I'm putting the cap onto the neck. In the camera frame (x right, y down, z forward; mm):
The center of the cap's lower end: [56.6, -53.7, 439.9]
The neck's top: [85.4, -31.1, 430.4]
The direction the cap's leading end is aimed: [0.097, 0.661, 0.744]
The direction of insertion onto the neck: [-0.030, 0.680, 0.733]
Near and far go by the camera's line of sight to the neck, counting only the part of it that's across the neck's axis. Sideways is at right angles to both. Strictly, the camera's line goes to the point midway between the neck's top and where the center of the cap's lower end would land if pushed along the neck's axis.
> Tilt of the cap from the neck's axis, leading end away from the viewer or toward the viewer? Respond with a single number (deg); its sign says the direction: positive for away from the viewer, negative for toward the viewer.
+3

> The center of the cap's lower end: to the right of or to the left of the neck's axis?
left

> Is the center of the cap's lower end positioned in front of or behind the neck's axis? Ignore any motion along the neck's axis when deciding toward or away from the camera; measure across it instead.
behind

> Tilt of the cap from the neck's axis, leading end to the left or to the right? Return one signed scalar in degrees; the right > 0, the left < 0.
+7
